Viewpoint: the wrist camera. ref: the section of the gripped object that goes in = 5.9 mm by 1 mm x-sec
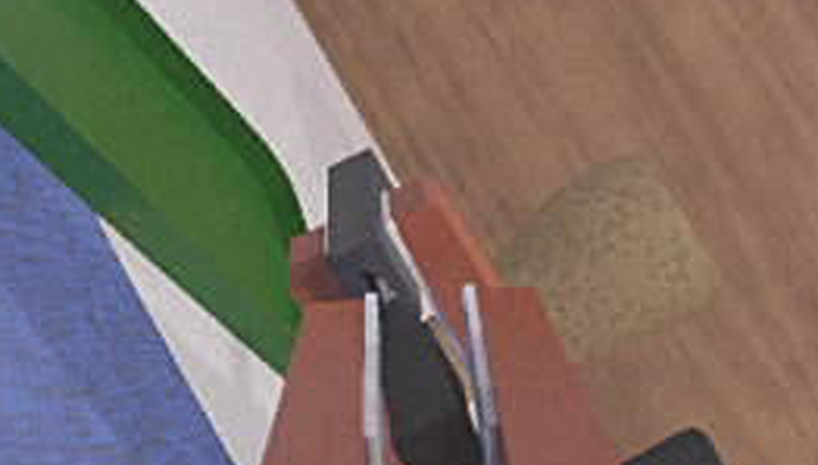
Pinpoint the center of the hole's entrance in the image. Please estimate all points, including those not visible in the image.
(376, 289)

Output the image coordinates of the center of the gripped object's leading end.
(389, 293)

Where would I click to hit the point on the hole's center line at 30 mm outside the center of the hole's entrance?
(386, 417)

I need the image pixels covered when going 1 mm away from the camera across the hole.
6.7

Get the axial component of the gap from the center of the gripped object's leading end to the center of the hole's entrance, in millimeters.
3.7 mm

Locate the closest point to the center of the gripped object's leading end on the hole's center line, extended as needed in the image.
(377, 302)

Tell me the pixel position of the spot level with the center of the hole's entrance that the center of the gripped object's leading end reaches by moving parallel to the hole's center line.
(387, 280)

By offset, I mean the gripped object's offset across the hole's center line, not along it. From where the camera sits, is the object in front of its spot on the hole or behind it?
in front

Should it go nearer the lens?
No

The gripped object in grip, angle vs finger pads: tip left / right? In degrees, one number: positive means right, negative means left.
-7

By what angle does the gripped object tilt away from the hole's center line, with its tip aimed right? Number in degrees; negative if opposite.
-6

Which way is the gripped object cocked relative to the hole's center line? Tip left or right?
left

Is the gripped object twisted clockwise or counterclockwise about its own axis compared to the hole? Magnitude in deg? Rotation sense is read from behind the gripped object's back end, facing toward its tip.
0°

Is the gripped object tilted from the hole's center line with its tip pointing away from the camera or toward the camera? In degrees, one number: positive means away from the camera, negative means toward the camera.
3

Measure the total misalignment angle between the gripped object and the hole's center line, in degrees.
6°
